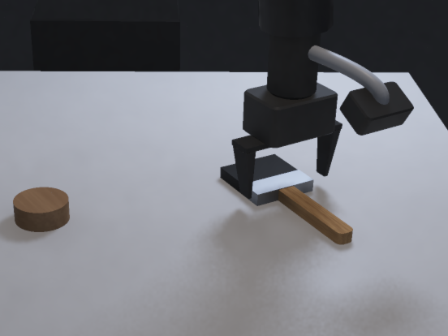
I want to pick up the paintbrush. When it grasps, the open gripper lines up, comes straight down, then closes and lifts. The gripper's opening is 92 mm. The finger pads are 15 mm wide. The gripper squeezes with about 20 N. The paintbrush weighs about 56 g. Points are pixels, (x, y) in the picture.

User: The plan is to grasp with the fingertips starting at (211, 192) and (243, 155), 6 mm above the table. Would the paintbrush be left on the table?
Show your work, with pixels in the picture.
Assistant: Way in: clear.
The fingers overlap it by 6 mm from their tips.
They meet a corner or a slope.
That's too steep for friction to hold.
Answer: Yes
